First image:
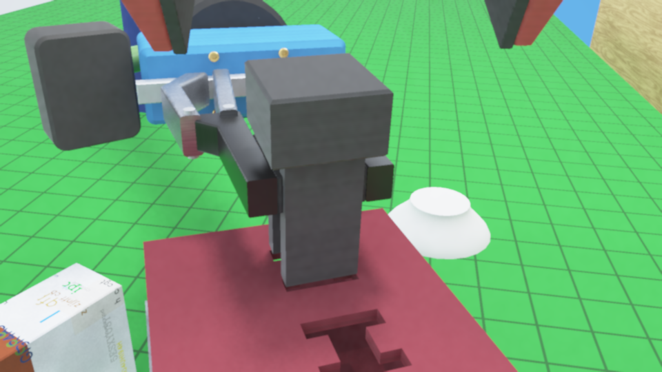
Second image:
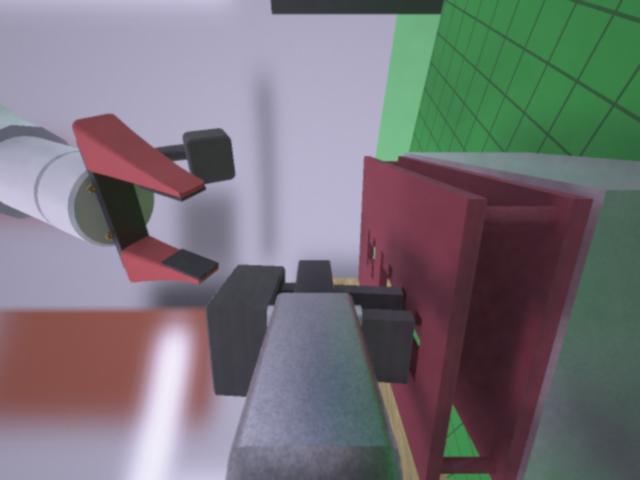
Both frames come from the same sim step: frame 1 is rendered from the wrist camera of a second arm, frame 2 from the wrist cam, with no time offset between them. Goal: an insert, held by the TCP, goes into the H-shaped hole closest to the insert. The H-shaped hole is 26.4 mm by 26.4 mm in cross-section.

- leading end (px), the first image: (311, 258)
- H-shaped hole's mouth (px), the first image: (312, 264)
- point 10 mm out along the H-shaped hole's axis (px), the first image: (313, 241)
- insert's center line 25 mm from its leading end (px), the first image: (312, 200)
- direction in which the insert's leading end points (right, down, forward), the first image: [-0.03, 0.86, 0.51]
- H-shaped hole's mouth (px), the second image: (407, 330)
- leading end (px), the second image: (403, 332)
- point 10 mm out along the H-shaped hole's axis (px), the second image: (382, 330)
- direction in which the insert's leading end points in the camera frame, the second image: [1.00, 0.03, -0.05]
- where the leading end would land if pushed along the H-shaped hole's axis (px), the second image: (408, 332)
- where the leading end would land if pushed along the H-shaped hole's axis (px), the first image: (311, 262)
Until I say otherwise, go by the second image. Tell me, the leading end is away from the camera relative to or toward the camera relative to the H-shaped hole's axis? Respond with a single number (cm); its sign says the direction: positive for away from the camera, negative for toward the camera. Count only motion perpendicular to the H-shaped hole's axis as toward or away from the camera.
-0.10
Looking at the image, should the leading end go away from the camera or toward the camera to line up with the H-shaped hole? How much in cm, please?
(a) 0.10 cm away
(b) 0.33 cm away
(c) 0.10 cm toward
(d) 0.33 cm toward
a
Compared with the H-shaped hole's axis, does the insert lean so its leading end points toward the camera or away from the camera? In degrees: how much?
2° toward
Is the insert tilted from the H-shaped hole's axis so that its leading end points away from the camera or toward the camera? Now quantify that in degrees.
2° toward
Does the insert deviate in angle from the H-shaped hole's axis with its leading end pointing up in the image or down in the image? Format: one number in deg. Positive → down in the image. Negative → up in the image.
3
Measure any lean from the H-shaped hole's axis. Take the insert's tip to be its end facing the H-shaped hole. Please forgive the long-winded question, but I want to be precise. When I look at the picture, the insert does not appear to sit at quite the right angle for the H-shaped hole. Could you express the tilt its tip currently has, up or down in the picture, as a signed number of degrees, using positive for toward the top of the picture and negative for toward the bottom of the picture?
-3°
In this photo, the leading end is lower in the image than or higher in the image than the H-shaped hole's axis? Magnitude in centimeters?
0.06 cm lower
